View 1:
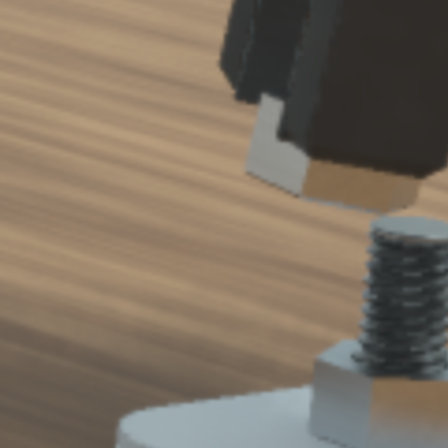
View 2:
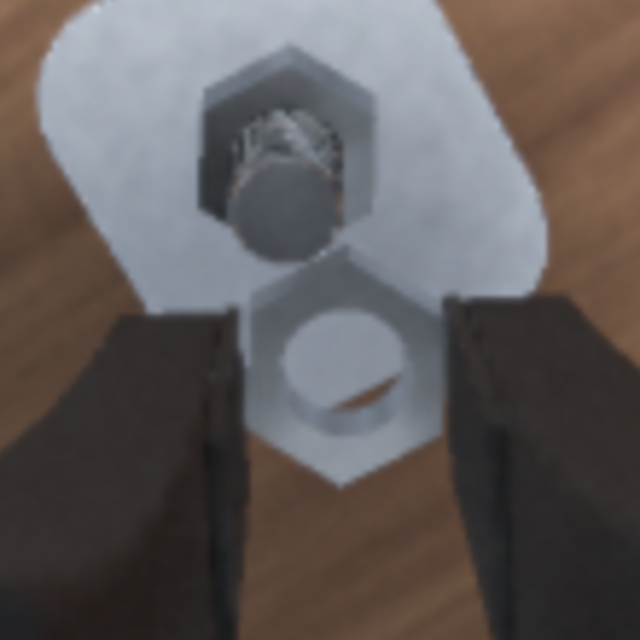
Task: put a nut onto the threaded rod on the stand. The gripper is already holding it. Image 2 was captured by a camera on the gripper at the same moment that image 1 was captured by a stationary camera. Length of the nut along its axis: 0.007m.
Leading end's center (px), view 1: (328, 190)
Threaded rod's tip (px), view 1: (415, 225)
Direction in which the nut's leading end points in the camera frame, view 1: [-0.20, 0.92, 0.34]
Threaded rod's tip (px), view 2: (285, 212)
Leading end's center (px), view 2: (343, 350)
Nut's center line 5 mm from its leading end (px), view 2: (344, 367)
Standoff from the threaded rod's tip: 3.6 mm
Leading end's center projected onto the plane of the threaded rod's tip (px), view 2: (342, 331)
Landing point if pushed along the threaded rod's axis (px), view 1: (324, 233)
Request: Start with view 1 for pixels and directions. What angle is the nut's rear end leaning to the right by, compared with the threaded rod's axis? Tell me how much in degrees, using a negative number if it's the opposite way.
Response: 9
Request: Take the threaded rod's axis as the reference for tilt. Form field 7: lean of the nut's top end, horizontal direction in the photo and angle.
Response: Right, 9°
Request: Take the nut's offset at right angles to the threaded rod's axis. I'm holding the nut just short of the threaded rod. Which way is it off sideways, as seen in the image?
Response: Left.
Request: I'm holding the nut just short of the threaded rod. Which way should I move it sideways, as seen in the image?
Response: Right.
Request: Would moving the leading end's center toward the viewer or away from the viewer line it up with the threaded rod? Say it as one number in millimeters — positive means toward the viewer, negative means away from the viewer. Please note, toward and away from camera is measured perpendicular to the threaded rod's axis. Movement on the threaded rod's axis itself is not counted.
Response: -5.8
